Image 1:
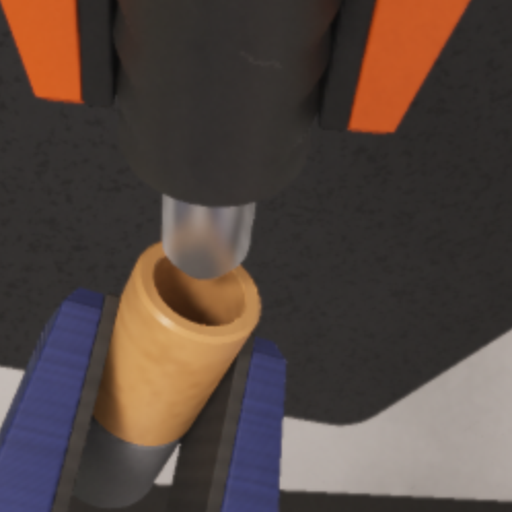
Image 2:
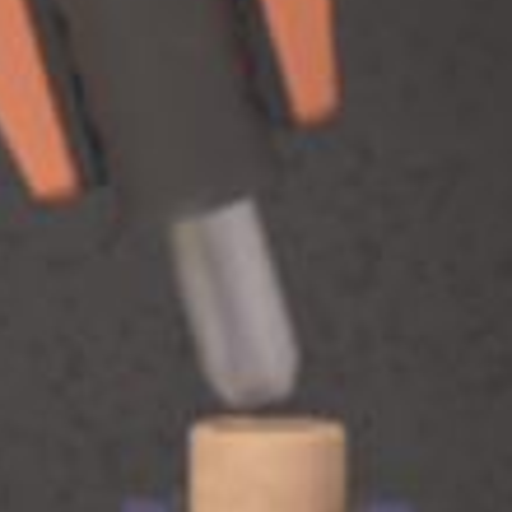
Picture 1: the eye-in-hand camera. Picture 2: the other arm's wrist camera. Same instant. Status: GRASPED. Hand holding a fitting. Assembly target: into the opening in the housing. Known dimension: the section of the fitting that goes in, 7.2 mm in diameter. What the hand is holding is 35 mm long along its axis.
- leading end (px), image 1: (204, 255)
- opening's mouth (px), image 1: (200, 285)
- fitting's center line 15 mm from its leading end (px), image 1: (214, 133)
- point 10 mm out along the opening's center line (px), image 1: (246, 202)
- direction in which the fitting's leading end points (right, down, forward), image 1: [-0.08, 0.56, 0.83]
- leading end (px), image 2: (261, 395)
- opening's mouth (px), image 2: (268, 426)
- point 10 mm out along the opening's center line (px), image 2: (269, 286)
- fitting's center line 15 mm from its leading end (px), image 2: (204, 202)
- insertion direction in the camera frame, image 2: [-0.01, 0.97, -0.23]
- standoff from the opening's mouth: 2.0 mm
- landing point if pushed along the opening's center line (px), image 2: (261, 423)
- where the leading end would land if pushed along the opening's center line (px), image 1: (195, 271)
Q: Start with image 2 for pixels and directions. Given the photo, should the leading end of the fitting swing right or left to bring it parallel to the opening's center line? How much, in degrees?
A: 17° left
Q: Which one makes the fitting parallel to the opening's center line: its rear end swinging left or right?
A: right
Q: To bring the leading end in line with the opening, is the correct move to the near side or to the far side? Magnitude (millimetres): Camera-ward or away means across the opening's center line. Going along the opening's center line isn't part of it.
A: 1.5 mm to the near side
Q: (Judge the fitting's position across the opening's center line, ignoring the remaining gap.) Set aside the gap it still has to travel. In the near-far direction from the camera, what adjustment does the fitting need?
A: Move it nearer the camera.
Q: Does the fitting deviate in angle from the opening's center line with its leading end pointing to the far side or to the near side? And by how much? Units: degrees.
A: 11° to the far side
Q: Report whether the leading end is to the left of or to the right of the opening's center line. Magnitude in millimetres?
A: 0.5 mm left
